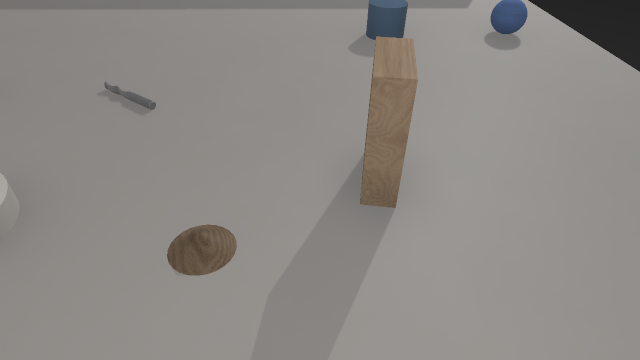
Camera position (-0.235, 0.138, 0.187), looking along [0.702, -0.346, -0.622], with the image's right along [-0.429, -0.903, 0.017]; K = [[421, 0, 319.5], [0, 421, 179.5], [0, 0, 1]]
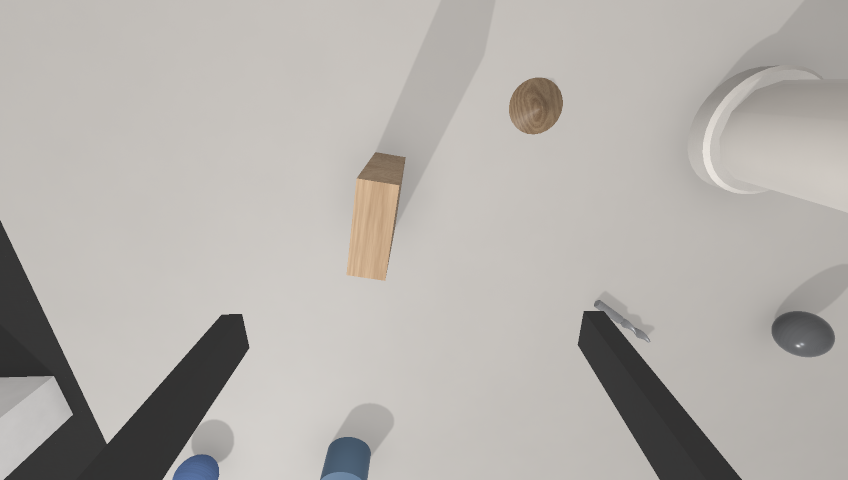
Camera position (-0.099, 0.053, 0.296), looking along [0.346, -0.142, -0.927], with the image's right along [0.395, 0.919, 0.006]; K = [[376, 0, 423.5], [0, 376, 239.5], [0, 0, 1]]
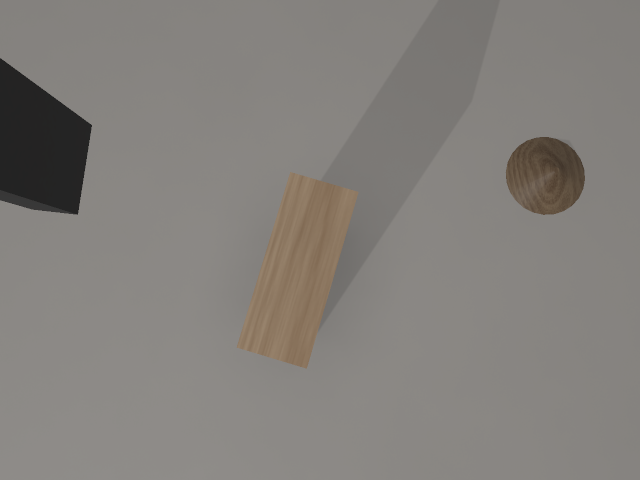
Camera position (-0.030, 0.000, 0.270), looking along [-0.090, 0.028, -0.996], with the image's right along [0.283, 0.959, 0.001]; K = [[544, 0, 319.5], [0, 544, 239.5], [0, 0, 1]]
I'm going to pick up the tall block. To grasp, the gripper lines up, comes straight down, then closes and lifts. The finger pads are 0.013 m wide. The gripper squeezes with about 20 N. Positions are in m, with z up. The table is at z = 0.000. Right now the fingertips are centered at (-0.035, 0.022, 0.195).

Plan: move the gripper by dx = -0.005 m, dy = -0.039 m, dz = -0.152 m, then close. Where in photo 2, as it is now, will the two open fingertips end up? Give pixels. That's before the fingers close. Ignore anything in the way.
(288, 214) and (439, 213)

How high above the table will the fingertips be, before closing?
0.043 m

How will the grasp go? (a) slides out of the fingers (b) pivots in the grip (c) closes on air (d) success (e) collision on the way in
d
